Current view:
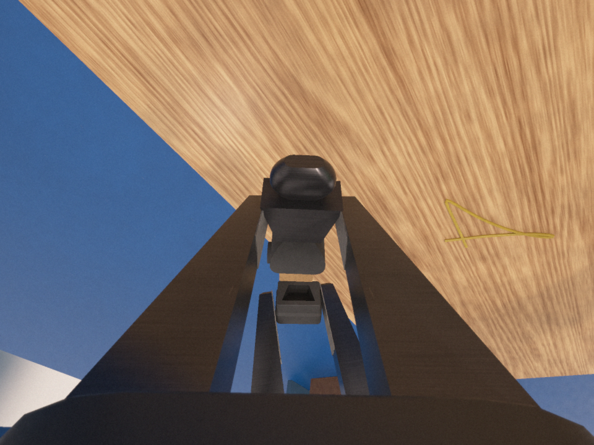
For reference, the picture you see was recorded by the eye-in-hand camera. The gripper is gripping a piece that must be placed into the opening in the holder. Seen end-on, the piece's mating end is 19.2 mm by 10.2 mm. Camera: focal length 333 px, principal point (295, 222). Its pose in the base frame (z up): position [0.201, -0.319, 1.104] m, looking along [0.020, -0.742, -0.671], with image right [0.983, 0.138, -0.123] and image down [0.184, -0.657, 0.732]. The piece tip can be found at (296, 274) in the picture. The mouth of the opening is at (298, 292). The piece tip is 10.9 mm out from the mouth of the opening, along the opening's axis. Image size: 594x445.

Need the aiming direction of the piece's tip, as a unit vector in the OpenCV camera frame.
[-0.04, 0.65, 0.76]
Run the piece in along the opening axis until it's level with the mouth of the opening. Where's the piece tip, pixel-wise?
(296, 283)
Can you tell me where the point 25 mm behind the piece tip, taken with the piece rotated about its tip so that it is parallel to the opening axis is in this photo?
(295, 249)
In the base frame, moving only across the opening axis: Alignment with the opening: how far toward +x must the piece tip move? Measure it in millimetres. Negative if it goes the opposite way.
2
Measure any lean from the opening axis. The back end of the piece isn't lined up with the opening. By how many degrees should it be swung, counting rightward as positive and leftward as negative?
-3°
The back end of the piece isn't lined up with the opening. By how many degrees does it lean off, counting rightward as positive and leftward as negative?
+3°
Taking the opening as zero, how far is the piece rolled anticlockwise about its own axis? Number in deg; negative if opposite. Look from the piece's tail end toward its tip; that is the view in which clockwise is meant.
0
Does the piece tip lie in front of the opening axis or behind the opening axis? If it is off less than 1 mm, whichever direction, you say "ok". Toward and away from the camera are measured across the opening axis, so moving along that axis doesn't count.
behind
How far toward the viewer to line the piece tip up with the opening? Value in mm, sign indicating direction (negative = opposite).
6
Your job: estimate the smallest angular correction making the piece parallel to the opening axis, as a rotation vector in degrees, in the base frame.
[0, 0, 3]
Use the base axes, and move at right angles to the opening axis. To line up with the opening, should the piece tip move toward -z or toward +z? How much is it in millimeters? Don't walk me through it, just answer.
6 mm +z
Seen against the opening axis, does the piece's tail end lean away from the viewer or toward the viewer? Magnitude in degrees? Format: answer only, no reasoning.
0 degrees
